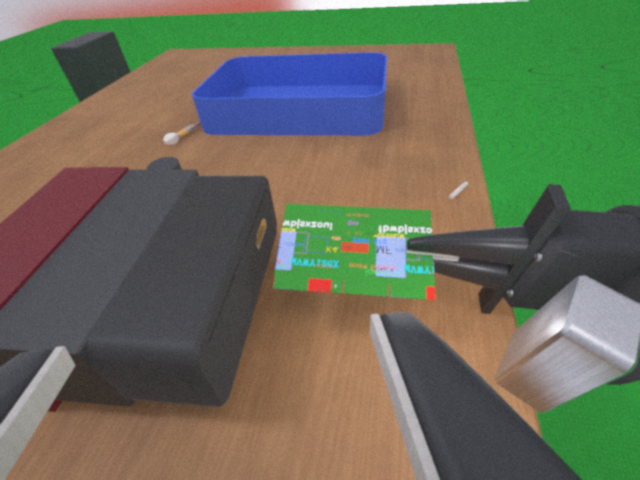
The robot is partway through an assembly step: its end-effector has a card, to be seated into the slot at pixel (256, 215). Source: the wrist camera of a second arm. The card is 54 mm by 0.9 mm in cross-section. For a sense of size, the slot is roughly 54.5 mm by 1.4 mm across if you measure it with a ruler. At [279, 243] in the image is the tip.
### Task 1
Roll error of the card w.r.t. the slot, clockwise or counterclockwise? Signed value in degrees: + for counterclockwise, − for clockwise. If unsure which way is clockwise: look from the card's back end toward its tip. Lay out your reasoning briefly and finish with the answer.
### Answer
Across its tip, its midline runs from [272, 286] to [285, 205]
Matched to the slot, that would run from [269, 277] to [287, 215]
So it's rolled about 20° counterclockwise
=> +20

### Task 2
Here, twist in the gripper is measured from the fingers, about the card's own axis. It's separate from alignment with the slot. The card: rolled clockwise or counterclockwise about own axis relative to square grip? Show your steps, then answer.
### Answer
Across its tip, its midline runs from [272, 286] to [285, 205]
Square in the fingers, that would run from [270, 281] to [286, 211]
So it's rolled about 12° counterclockwise
=> Counterclockwise

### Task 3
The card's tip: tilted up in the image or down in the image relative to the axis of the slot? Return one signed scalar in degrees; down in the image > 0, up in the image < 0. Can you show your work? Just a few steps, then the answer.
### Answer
Tip at [279, 243]
50 mm back along its center line: [367, 248]
If it were straight, that would be at [367, 245]
The difference has a component of 3.3 px down in the image
At about 1.79 px/mm, that's 3.3 / 1.79 = 1.8 mm
Its back end leans asin(1.8 / 50) = 2° that way, so its tip points up in the image
=> -2

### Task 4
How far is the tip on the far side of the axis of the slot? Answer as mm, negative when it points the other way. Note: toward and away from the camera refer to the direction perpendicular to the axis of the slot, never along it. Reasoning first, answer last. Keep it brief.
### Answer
Tip at [279, 243], slot at [256, 215]
Gap along the axis ≈ 18.3 mm
Pushed straight in, it lands at [248, 243]
Its miss has a component of 7.8 px towards the camera
Scale that way ≈ 0.52 px/mm
Offset = 7.8 / 0.52 = 15.0 mm
=> -15.0

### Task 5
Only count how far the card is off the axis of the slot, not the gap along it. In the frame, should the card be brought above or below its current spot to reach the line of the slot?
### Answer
Above

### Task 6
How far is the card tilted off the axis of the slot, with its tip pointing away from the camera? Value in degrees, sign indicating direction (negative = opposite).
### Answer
-1
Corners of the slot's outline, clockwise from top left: [265, 189], [266, 191], [246, 245], [245, 243]
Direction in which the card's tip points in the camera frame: [-0.99, -0.06, 0.10]
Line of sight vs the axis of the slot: 73°
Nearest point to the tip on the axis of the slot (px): [285, 215]
